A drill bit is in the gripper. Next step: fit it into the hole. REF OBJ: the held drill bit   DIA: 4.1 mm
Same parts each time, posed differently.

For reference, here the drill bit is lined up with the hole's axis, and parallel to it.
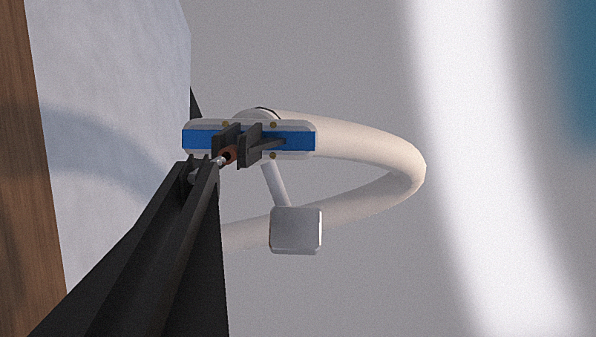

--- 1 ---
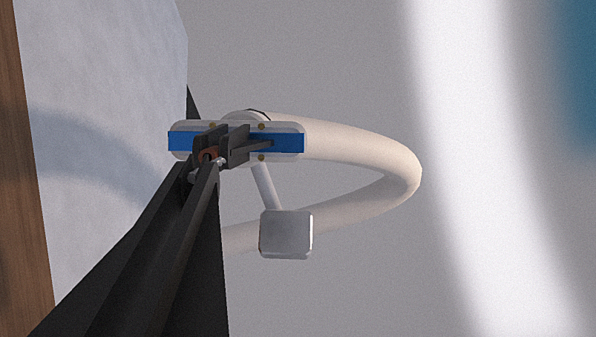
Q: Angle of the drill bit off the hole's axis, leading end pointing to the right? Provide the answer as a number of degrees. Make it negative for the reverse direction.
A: 0
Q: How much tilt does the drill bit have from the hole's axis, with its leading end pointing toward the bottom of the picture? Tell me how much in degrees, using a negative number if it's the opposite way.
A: 0
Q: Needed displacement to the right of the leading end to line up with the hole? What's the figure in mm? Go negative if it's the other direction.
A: -8

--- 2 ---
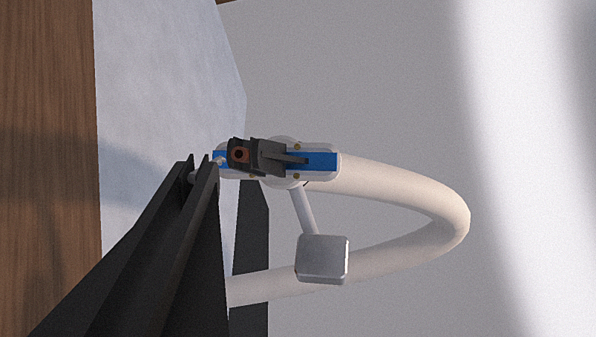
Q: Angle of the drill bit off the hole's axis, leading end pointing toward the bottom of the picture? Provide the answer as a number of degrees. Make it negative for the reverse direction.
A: -8
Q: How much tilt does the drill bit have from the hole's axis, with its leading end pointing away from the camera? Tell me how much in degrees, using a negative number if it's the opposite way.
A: +9
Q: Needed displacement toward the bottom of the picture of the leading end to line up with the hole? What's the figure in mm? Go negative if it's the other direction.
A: -4

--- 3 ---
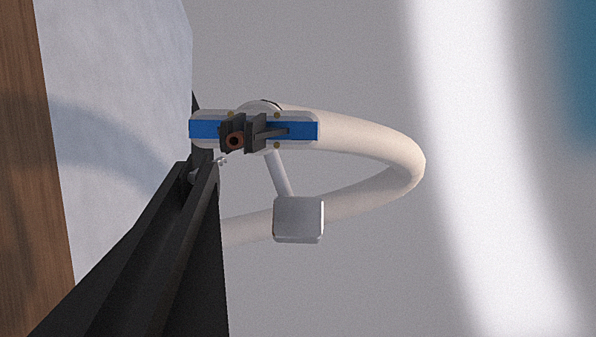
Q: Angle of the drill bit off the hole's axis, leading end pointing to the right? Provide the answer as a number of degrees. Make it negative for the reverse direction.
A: +1
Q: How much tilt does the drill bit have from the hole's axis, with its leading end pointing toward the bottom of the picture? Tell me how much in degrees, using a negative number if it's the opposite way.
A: 0
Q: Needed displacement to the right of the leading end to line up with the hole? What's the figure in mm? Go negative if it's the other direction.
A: +2

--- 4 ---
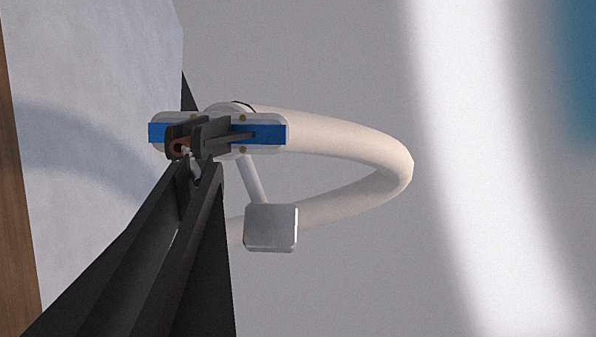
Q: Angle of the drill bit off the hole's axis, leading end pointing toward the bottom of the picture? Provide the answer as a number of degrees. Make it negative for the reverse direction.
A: -12
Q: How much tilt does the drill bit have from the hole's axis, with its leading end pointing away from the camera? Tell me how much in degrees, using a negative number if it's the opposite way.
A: +16
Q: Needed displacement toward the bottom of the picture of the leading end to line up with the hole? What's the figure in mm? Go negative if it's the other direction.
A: -1

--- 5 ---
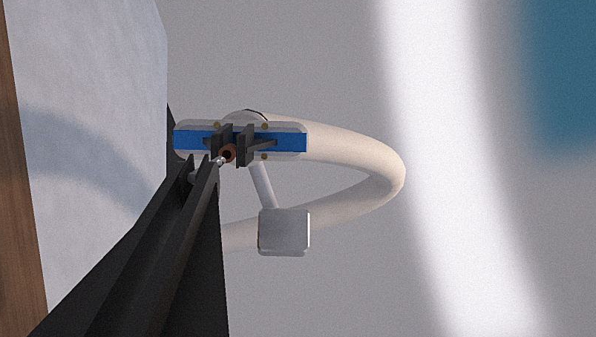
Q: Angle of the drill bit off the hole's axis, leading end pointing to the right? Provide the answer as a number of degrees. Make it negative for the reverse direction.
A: +3
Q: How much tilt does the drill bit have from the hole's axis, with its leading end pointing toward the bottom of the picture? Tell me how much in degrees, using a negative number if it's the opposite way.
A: -1
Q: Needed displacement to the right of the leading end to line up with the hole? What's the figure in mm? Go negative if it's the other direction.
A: +1

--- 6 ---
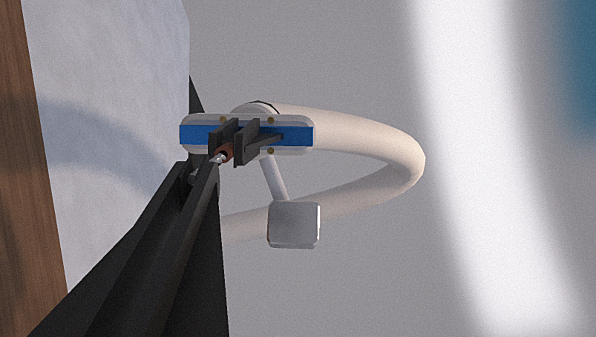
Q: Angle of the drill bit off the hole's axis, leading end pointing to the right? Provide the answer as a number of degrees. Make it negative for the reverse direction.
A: 0
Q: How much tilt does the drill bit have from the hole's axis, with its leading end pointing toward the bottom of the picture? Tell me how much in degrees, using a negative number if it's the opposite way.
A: 0
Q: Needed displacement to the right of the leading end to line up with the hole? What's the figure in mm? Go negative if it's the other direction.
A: -2

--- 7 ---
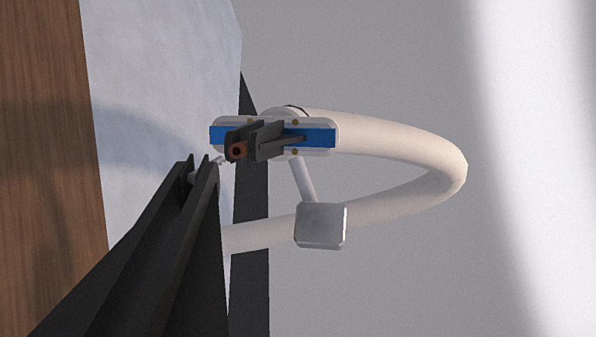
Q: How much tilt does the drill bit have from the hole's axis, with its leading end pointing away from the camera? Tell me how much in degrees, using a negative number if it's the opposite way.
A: +7
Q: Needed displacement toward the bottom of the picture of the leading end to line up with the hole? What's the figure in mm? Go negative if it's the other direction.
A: -1
